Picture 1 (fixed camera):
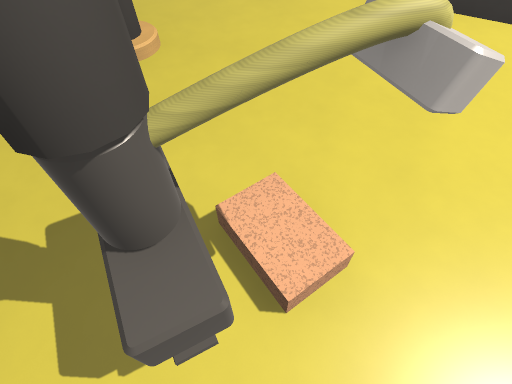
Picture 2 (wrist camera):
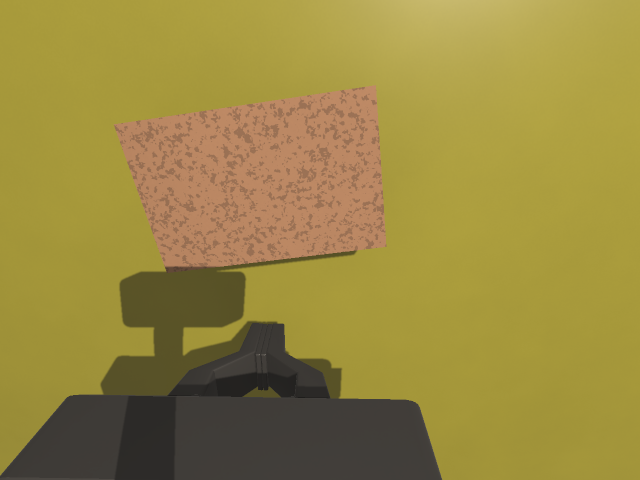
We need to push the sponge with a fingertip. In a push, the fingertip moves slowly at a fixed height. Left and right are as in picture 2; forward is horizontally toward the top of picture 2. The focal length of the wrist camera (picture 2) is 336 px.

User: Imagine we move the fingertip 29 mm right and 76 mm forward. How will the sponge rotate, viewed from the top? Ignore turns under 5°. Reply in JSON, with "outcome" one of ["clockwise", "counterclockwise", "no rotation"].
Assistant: {"outcome": "counterclockwise"}
